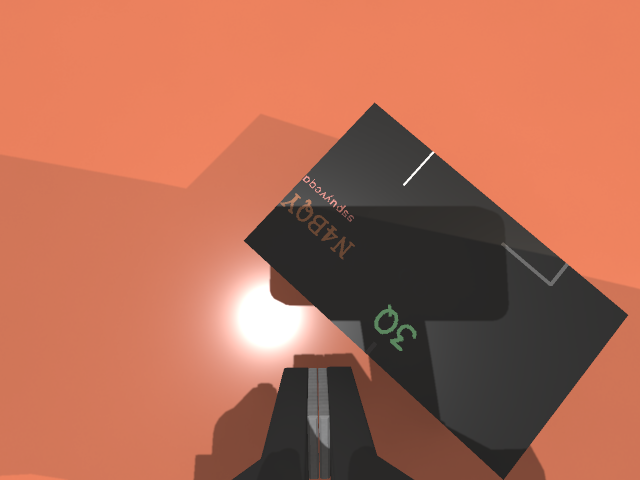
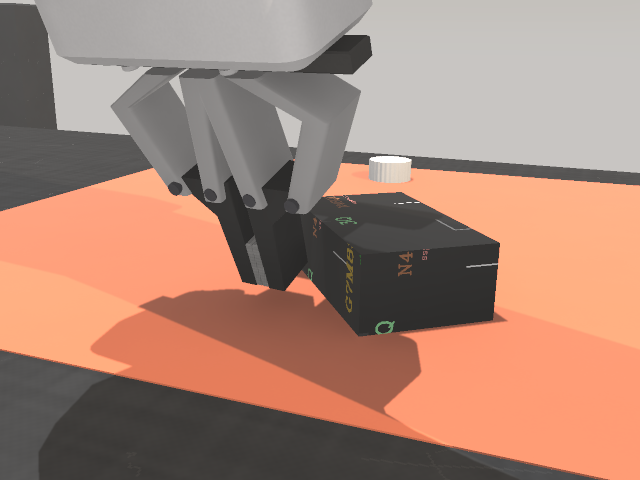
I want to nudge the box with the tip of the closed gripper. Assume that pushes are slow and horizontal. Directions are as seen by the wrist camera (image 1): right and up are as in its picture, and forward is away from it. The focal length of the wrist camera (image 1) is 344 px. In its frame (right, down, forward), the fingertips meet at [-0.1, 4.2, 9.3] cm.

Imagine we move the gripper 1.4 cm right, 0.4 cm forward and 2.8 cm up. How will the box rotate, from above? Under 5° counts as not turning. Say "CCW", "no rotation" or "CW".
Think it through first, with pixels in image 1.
The push goes from [318, 394] to [369, 289].
In image 1, it goes mostly up.
The center of mass is at [417, 278].
The push's line passes left of the center of mass.
Pushing up, left of the center of mass, turns it clockwise.
Answer: CW

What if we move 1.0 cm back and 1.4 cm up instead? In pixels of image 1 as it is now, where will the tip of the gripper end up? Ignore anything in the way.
[317, 356]
